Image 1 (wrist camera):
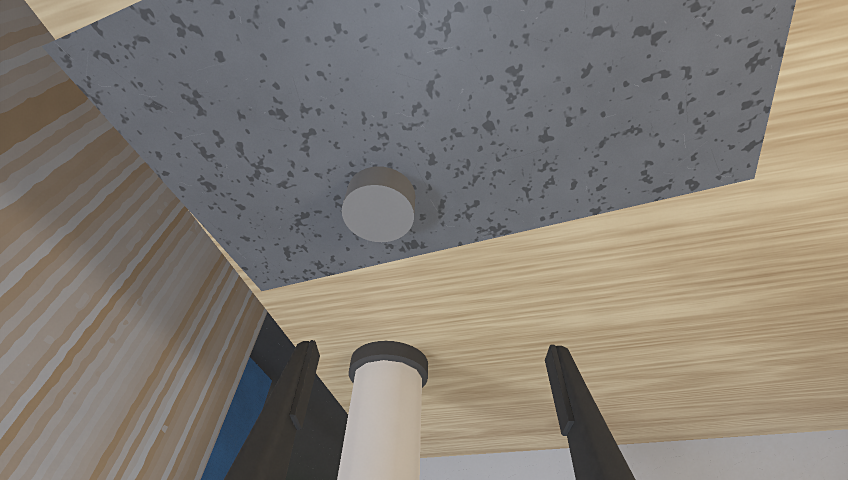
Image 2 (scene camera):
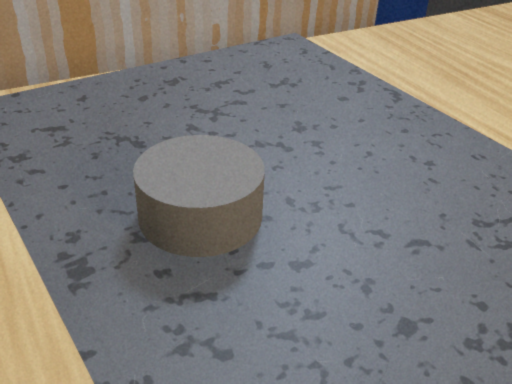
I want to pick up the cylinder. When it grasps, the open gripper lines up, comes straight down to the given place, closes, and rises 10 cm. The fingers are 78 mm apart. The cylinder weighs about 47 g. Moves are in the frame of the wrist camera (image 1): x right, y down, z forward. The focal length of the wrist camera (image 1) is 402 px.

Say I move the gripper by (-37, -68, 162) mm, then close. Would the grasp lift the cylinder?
Yes.

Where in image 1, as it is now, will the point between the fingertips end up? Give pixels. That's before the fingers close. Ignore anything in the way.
(377, 198)

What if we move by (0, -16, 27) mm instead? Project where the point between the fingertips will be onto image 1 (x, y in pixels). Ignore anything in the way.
(430, 291)

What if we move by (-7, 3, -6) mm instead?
(409, 363)

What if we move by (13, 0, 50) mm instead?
(458, 320)

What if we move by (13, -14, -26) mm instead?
(480, 322)
